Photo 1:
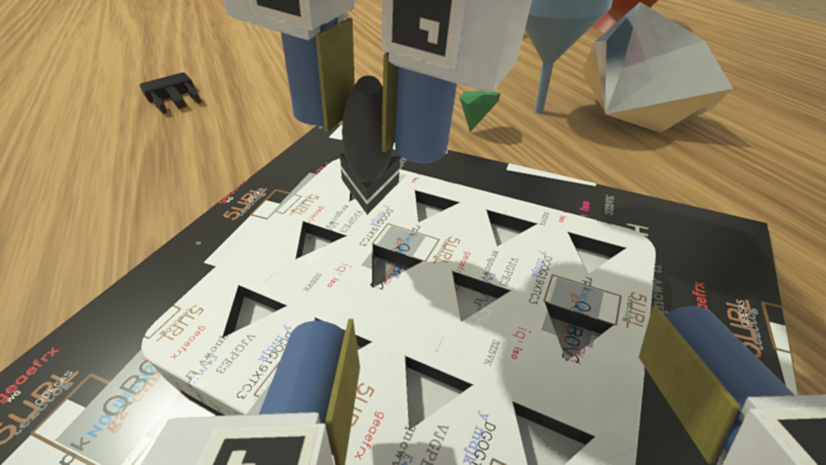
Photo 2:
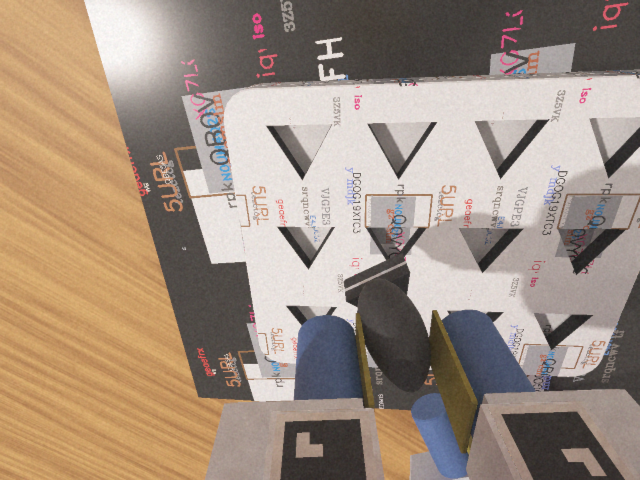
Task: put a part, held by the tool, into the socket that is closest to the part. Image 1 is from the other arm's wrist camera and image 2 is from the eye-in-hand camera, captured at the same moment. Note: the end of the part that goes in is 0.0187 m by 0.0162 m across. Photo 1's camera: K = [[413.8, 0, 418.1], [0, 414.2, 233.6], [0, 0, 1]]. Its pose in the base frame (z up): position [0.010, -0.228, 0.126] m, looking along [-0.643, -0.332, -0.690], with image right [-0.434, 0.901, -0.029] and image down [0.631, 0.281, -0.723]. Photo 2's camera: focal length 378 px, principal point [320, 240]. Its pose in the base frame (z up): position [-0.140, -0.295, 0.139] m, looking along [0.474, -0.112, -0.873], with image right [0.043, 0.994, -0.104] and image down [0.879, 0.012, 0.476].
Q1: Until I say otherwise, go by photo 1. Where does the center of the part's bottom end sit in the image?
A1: [369, 193]

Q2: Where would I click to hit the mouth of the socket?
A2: [389, 263]

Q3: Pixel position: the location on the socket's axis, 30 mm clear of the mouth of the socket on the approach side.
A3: [381, 197]

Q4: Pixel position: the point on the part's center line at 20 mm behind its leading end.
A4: [368, 139]

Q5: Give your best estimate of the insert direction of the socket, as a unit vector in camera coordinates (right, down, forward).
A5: [0.03, 0.72, 0.69]

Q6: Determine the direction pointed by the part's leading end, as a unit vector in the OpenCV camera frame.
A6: [-0.08, 0.69, 0.72]

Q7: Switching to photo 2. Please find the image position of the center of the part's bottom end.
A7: [380, 279]

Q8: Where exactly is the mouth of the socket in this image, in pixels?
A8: [394, 242]

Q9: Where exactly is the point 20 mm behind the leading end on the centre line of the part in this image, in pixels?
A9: [392, 324]

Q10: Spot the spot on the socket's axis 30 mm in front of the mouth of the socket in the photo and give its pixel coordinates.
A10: [402, 293]

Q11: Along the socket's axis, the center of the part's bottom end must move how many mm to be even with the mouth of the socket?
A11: 27.5 mm

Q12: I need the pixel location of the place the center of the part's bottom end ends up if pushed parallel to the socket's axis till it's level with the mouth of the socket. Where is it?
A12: [377, 235]

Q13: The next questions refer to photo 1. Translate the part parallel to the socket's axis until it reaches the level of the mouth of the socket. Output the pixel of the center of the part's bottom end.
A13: [377, 253]

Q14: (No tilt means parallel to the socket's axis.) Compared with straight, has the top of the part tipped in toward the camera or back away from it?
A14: It has tipped 3 degrees in toward the camera.

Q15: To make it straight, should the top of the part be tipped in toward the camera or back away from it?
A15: It should be tipped 3 degrees back away from the camera.

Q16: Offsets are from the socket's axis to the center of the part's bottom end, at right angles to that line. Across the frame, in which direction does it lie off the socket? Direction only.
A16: left

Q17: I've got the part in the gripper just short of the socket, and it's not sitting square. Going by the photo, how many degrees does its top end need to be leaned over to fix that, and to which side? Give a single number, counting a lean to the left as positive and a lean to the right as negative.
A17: 6°

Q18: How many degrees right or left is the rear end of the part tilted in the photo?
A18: 6° right.

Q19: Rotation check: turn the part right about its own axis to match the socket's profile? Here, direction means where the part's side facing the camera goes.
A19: No

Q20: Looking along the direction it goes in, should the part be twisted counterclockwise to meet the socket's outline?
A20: No.

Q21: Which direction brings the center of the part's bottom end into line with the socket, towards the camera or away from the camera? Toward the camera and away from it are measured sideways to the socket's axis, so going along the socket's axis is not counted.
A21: Towards

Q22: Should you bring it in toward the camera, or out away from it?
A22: In toward the camera

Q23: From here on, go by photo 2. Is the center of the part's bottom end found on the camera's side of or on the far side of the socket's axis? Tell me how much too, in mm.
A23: 3.6 mm to the camera's side

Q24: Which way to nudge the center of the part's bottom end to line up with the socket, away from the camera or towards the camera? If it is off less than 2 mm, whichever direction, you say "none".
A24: Away

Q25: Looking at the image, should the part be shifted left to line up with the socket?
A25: No
